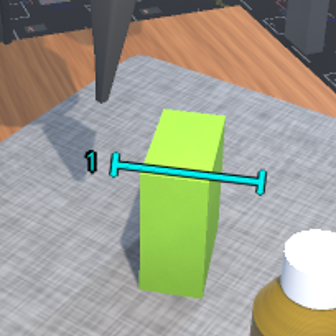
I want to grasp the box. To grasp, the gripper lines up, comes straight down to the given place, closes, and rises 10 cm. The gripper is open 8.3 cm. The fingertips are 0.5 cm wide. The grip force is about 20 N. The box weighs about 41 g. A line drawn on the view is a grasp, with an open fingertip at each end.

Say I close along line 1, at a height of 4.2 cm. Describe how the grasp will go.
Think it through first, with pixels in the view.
Open fingertips: [114, 164] and [261, 182]
Way in: clear.
The fingers overlap it by 3.4 cm from their tips.
Width at the pads: 3.3 cm
Once gripped, the pads press on it head-on.
Weight: about 41 g
Center of mass: [182, 202], 2.2 cm horizontally from the middle of where it's gripped
The pads can hold that.
Answer: It's held firmly, and lifts cleanly.
